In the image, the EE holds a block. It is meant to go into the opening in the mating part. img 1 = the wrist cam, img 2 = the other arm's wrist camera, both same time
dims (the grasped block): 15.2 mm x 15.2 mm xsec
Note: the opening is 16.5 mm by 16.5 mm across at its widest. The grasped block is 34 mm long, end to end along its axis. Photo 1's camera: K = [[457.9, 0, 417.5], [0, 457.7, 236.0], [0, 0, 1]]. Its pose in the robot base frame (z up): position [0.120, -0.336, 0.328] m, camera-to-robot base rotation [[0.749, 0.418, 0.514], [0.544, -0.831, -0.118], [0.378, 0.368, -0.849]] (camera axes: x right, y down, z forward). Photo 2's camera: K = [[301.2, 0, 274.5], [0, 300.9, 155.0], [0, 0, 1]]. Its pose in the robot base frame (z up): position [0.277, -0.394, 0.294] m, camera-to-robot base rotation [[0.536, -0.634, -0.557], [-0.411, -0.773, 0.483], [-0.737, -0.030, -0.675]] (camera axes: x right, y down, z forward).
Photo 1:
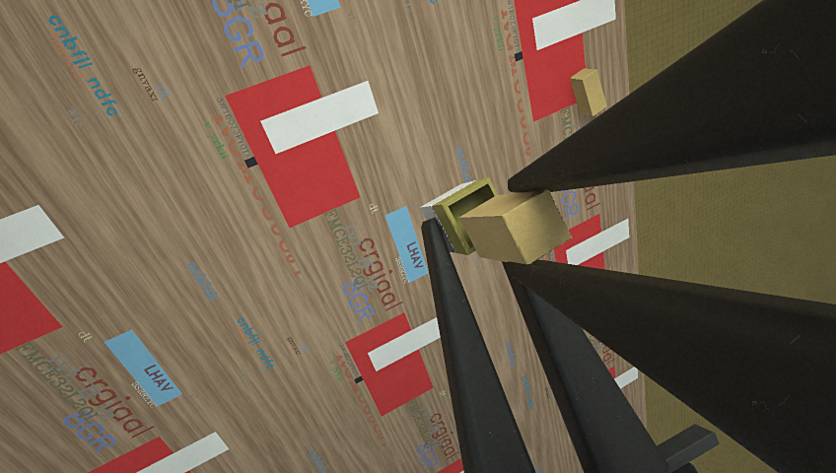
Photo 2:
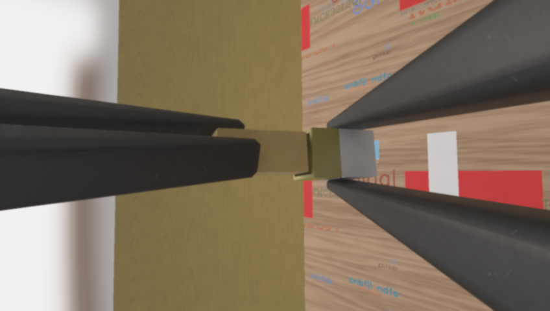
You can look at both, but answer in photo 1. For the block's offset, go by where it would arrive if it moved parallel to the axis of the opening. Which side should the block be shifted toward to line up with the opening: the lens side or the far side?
the lens side
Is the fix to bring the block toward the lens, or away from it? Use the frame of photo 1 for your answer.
Toward the lens, 1.8 mm.
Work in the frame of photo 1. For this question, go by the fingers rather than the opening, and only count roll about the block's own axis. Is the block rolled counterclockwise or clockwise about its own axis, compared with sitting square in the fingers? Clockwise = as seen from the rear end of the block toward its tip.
counterclockwise
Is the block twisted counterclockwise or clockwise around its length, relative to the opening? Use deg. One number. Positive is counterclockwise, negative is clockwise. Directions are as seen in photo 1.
0
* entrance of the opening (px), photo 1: (479, 216)
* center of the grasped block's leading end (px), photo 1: (487, 226)
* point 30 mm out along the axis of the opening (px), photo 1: (519, 214)
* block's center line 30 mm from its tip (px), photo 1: (530, 226)
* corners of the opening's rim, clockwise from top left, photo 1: (448, 206), (488, 183), (509, 225), (470, 248)
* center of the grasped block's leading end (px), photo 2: (299, 154)
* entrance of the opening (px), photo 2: (301, 155)
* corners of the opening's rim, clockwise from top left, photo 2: (292, 139), (309, 132), (311, 173), (294, 176)
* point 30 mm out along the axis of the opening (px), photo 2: (230, 154)
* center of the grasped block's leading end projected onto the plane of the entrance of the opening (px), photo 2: (306, 154)
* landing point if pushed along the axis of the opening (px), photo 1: (484, 226)
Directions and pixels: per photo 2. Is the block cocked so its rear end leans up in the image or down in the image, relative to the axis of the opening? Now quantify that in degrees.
0°
